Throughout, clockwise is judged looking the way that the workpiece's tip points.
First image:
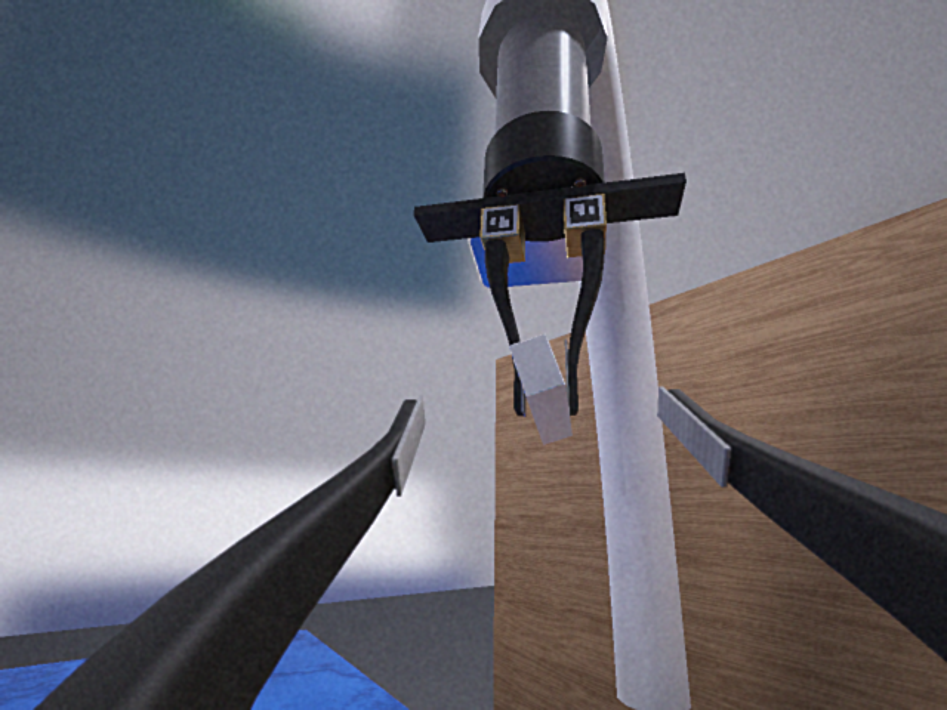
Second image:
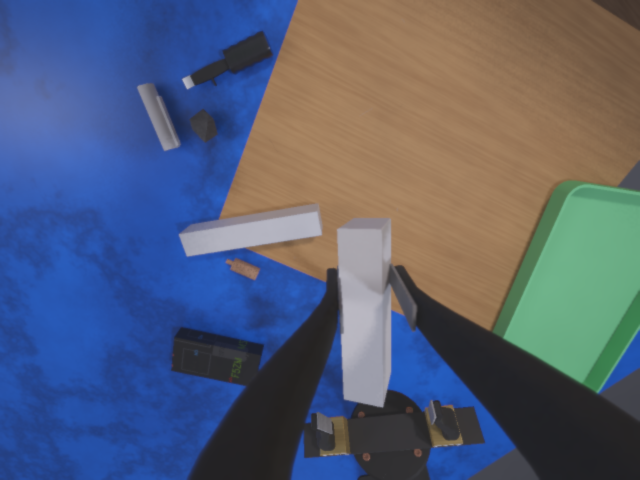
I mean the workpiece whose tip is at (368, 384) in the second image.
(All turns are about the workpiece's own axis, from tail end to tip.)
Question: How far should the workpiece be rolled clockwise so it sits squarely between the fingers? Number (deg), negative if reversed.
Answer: -17.8
